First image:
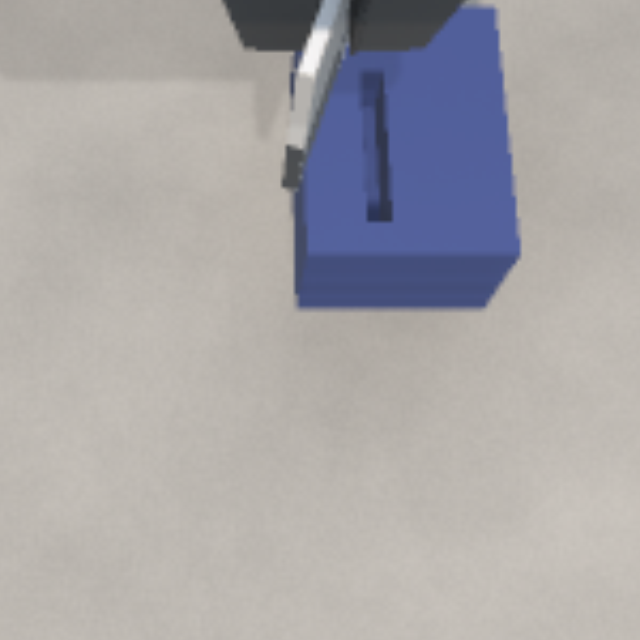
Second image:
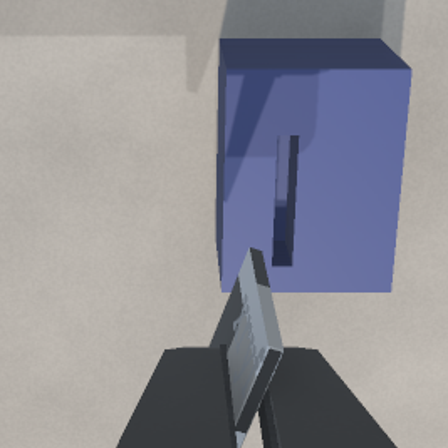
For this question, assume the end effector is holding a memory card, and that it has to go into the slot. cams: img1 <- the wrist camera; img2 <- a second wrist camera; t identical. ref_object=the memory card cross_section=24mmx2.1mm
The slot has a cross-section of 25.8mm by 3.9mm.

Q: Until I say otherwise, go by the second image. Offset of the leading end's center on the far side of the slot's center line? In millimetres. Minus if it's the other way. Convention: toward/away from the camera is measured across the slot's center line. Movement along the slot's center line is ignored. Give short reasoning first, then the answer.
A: The second image: leading end at [228, 313], slot at [285, 202]
The first image: leading end at [316, 110], slot at [375, 144]
Let g be the gap along the axis, d the offset away from the second image's camera, and s the offset to the right in the second image
s ≈ -13.2 mm
In the second image it looks 14.3 mm out along the axis: 0.37 g + 0.93 d + 0.09 s = 14.3
In the first image it looks 2.1 mm out along the axis: 0.43 g - 0.78 d + 0.45 s = 2.1
Solving: g = 28.4 mm, d = 5.4 mm
Final answer: 5.4
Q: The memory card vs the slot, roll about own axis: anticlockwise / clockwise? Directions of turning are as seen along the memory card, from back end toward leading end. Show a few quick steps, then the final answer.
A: Across its leading end, its midline runs from [222, 311] to [234, 315]
Matched to the slot, that would run from [222, 313] to [235, 313]
So it's rolled about 19° clockwise
Final answer: Clockwise
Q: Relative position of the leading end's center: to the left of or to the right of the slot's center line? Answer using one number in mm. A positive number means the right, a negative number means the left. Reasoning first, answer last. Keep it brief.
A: Leading end at [228, 313], slot at [285, 202]
Gap along the axis ≈ 28.8 mm
Pushed straight in, it lands at [220, 243]
Its miss has a component of 72.0 px to the left
Scale that way ≈ 5.44 px/mm
Offset = 72.0 / 5.44 = 13.2 mm
Final answer: -13.2
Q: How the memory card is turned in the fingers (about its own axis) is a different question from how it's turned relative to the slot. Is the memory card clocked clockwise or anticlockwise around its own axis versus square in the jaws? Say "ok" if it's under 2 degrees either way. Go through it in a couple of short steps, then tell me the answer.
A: Across its leading end, its midline runs from [222, 311] to [234, 315]
Square in the fingers, that would run from [222, 313] to [235, 313]
So it's rolled about 19° clockwise
Final answer: Clockwise
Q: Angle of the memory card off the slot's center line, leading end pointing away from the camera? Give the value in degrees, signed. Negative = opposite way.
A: 0
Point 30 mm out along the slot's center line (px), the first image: [402, 51]
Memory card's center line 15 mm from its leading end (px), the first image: [325, 56]
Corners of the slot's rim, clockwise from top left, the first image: [359, 71], [383, 71], [392, 221], [367, 221]
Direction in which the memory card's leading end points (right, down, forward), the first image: [0.00, 0.39, 0.92]
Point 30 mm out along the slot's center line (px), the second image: [306, 270]
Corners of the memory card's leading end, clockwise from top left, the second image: [249, 246], [262, 250], [209, 377], [197, 374]
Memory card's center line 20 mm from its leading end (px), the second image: [236, 378]
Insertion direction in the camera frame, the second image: [0.00, -0.38, 0.93]
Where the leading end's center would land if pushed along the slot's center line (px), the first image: [302, 192]
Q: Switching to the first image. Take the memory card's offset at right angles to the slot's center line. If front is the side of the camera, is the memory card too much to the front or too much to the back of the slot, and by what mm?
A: Too much to the front, 10.8 mm.
